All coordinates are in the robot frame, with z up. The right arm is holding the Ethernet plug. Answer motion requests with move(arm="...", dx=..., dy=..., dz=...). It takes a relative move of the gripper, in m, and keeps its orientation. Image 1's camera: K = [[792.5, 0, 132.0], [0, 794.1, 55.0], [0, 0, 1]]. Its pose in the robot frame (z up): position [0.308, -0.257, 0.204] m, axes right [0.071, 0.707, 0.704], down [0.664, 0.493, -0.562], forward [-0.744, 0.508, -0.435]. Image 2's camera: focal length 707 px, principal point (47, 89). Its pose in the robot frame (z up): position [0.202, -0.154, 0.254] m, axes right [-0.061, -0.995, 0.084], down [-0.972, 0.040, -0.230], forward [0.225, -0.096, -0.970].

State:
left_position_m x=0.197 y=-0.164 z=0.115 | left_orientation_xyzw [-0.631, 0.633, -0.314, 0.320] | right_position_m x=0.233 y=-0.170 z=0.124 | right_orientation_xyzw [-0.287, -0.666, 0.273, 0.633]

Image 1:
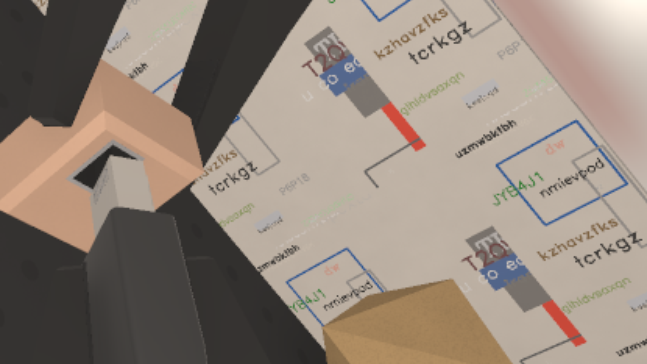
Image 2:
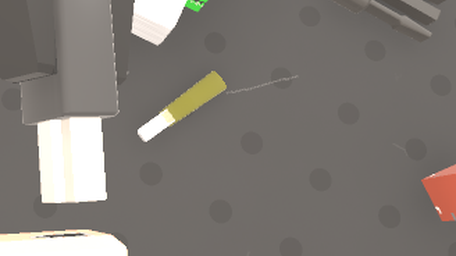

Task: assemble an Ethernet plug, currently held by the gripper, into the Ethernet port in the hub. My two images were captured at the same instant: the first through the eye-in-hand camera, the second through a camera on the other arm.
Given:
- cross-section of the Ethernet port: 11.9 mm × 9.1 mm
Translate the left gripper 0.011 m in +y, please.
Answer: move(arm="left", dx=0.000, dy=0.011, dz=0.000)

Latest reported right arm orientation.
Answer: [-0.287, -0.666, 0.273, 0.633]
